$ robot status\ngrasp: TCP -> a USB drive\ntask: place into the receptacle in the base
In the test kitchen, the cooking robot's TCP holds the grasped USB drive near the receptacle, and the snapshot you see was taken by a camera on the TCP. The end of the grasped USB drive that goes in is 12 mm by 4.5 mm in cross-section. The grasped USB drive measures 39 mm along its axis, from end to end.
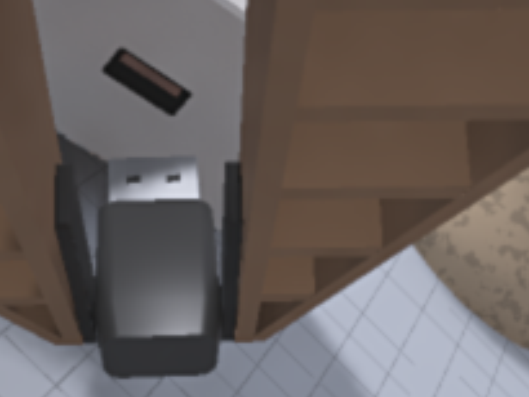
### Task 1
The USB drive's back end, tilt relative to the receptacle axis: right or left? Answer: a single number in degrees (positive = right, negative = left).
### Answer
2
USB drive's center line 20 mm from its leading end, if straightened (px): (151, 262)
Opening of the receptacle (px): (147, 82)
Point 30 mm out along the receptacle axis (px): (143, 213)
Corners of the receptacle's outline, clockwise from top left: (120, 45), (193, 93), (172, 117), (99, 71)
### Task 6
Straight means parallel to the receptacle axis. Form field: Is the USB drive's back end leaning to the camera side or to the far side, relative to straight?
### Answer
The back end leans 3° to the camera side.
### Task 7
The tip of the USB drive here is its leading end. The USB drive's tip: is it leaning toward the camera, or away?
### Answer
away
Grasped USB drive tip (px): (153, 170)
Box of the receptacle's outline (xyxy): [99, 45, 193, 117]
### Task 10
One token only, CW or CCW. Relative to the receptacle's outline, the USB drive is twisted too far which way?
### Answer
CCW
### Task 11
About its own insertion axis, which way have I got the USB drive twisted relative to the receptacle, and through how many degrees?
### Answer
Counterclockwise, through 38 degrees.
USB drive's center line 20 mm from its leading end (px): (156, 256)
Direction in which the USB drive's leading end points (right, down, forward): [-0.06, -0.65, 0.75]
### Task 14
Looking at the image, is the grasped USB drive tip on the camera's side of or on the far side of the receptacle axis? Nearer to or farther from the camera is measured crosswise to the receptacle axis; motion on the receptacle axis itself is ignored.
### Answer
Far side
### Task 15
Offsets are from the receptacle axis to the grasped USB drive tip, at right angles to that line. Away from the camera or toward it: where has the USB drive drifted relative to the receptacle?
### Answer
Away from it
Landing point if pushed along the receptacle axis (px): (154, 128)
